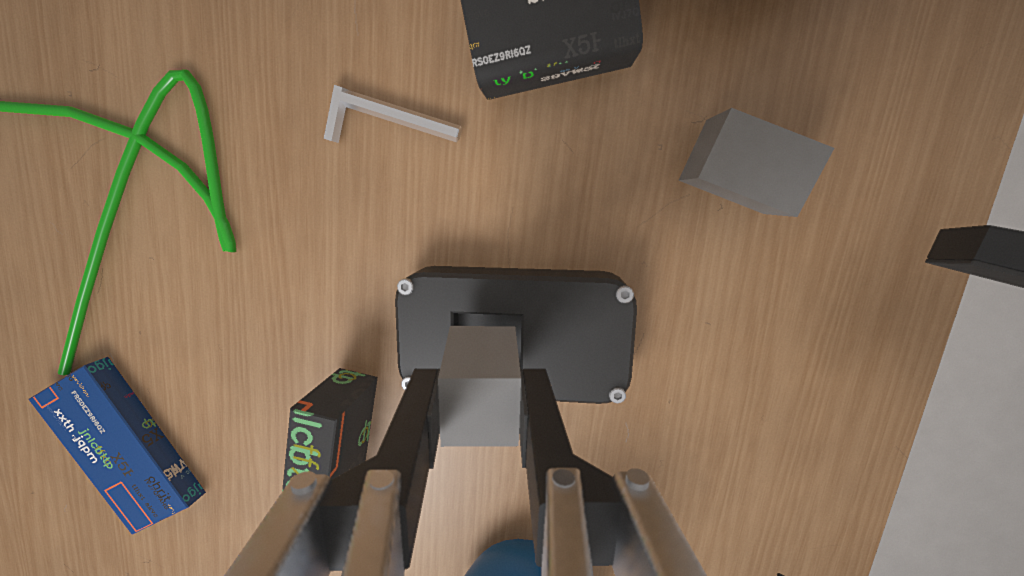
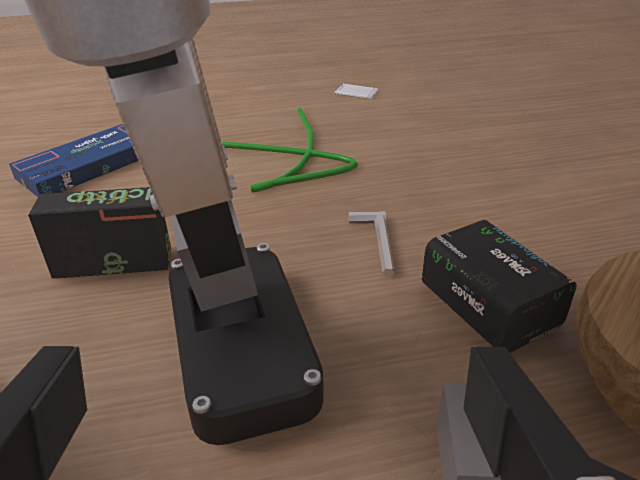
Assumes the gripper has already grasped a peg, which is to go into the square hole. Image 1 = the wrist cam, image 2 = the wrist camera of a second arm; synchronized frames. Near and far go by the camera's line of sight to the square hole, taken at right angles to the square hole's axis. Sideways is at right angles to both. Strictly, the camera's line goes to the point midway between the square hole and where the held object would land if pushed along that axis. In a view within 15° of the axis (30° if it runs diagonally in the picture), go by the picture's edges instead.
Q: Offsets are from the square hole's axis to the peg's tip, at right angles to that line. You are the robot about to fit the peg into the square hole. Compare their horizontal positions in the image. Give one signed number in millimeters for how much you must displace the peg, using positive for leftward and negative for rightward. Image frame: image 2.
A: +1 mm
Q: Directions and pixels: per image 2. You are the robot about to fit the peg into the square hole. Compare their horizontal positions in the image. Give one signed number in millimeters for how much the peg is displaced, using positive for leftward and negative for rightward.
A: -1 mm
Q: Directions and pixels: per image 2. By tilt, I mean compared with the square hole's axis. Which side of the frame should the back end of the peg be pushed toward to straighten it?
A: Right
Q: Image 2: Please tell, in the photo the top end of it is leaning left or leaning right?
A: left
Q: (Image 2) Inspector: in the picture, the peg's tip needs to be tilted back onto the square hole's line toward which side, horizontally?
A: Left
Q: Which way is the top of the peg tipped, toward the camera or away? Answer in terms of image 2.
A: toward
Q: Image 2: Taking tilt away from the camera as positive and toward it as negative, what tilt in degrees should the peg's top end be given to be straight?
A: +8°
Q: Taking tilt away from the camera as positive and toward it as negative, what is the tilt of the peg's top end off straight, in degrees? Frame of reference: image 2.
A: -8°
